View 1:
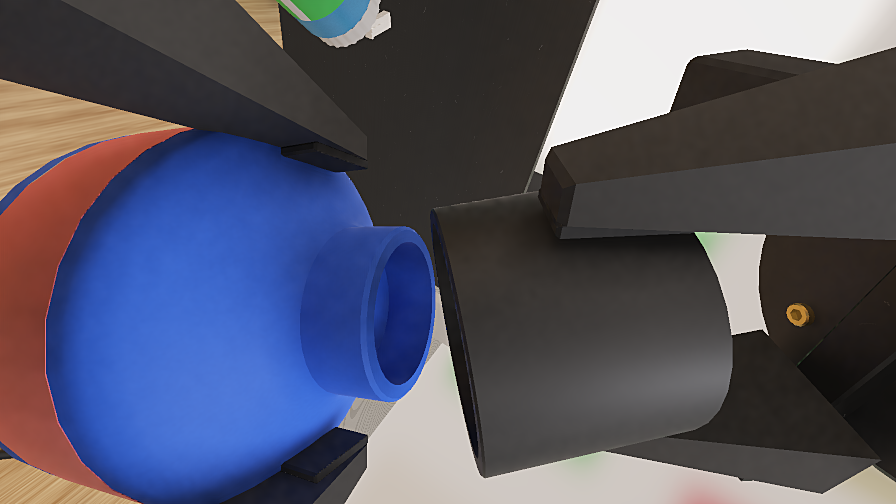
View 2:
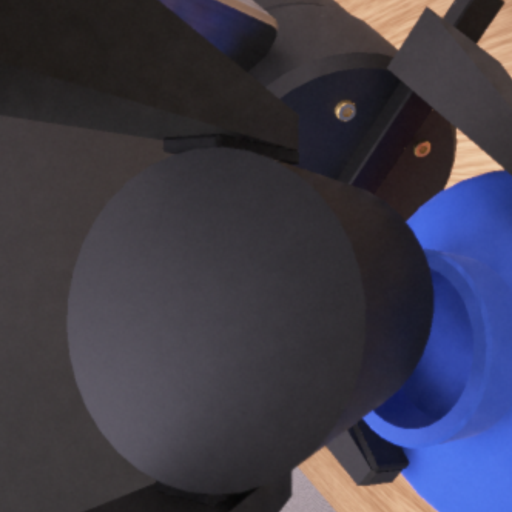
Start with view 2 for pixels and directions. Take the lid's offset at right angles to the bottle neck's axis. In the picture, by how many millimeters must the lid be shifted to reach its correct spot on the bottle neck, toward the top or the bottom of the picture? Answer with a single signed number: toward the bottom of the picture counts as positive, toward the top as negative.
+7.0 mm
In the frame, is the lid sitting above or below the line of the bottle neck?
Above
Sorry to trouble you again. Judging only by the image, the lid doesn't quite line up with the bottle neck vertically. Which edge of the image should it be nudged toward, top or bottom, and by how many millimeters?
Bottom, 7.0 mm
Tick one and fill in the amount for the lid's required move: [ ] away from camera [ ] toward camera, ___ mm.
Toward camera, 8.9 mm
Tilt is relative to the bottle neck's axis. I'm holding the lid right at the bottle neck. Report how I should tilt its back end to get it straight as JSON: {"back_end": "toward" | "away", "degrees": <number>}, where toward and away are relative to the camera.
{"back_end": "away", "degrees": 24}
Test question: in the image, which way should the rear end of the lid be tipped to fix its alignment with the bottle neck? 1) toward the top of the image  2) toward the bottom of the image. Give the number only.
1
